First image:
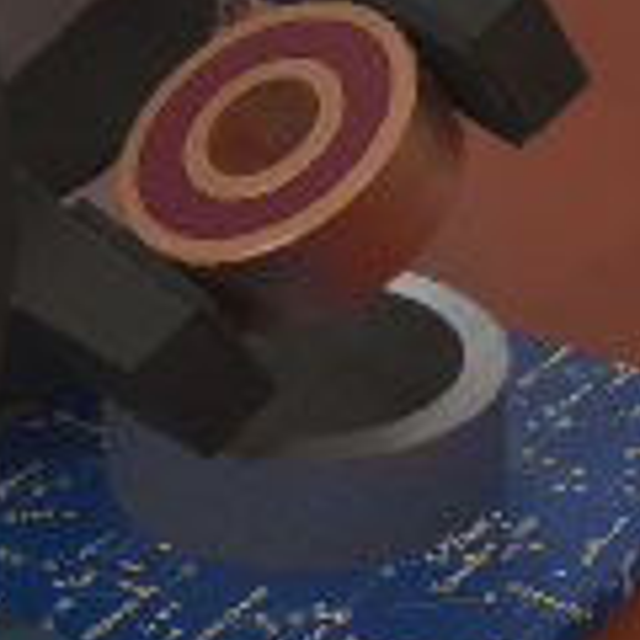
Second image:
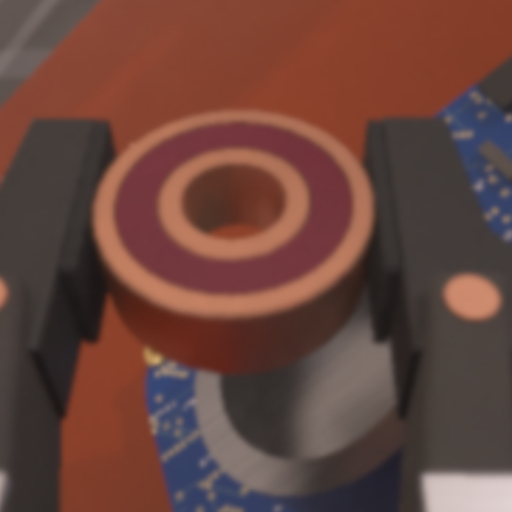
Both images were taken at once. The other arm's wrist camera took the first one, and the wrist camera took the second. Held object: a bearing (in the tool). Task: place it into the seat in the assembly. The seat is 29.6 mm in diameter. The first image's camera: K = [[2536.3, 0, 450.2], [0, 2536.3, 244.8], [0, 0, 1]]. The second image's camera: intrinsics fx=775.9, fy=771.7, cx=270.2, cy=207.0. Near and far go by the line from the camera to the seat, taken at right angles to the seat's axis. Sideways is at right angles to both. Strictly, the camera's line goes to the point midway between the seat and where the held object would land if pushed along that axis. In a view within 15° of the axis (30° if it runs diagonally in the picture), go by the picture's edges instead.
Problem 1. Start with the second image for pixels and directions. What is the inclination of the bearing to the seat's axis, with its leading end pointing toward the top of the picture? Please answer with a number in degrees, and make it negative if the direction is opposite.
-26.0
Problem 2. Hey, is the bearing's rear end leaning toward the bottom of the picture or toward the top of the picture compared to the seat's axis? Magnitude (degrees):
26.0 degrees up
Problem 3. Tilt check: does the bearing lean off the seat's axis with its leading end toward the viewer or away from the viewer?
away
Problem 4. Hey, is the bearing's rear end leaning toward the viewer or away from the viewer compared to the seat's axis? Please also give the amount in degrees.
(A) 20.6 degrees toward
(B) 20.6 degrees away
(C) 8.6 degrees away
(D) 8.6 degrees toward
A
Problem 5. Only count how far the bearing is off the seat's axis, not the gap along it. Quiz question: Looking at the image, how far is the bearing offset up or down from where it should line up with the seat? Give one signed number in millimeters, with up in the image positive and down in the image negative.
+1 mm
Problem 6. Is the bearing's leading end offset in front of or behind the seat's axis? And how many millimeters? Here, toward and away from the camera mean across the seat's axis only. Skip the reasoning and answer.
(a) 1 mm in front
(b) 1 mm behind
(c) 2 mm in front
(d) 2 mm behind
d
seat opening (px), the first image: (306, 354)
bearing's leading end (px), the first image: (316, 199)
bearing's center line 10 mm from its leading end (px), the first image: (264, 128)
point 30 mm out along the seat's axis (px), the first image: (301, 54)
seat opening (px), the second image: (314, 343)
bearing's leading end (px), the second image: (238, 261)
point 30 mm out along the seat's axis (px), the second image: (162, 211)
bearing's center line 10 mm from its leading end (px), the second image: (234, 201)
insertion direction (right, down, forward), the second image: [0.55, 0.56, 0.62]
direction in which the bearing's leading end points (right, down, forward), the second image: [0.01, 0.68, 0.73]
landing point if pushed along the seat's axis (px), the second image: (314, 329)
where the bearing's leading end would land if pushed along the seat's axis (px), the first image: (318, 363)
